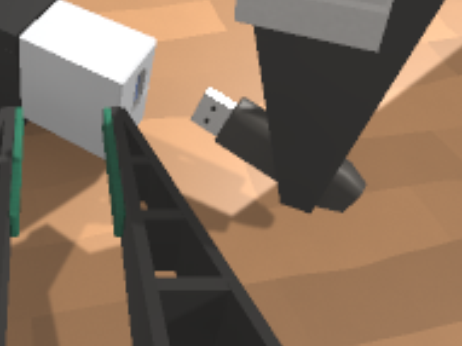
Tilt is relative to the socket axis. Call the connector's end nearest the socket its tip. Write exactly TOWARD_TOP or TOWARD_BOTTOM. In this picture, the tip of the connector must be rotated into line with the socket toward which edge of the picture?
TOWARD_BOTTOM
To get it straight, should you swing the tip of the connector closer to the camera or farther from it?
farther
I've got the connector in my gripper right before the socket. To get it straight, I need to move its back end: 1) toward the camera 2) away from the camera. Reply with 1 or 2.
1
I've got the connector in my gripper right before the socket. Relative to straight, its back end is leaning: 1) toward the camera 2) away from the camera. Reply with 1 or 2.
2
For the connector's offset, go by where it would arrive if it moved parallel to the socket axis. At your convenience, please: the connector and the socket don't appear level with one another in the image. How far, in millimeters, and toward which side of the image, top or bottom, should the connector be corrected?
Toward the bottom, 3.8 mm
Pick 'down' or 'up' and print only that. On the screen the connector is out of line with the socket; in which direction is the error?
up
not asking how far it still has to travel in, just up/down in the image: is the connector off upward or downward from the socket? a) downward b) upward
b
